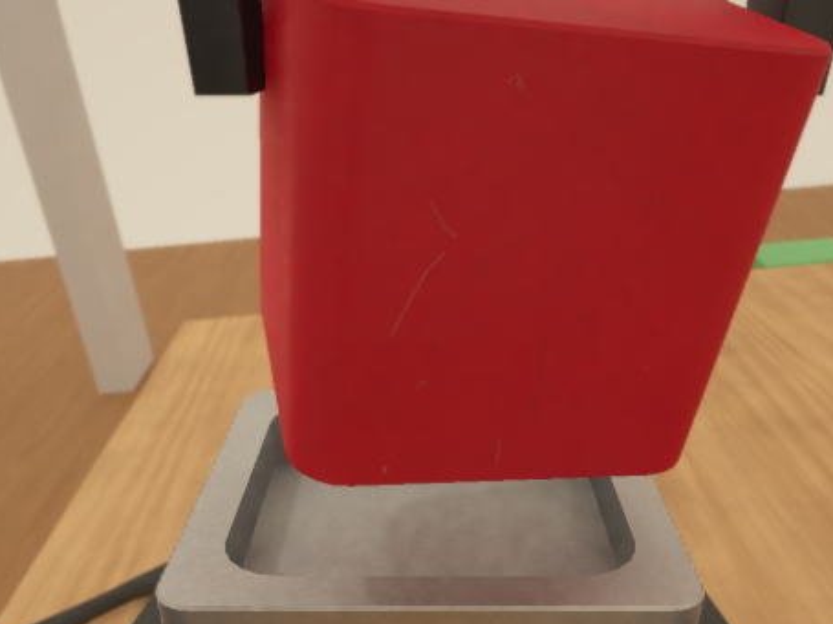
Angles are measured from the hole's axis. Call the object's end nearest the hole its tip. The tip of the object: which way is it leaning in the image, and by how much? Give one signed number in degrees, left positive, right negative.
7.1°
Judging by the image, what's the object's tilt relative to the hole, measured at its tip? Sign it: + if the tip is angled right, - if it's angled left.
-7.1°
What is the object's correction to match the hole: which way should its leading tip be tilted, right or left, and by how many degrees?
Right, 7.1 degrees
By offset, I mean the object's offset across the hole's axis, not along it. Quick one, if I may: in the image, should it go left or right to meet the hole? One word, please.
left
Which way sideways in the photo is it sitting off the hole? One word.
right
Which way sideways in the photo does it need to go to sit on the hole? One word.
left
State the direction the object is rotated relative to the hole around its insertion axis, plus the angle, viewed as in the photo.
counterclockwise, 13.3°
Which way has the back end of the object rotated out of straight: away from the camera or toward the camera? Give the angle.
Toward the camera, 7.8°
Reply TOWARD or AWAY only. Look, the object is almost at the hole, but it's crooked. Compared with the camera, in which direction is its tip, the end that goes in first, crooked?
AWAY
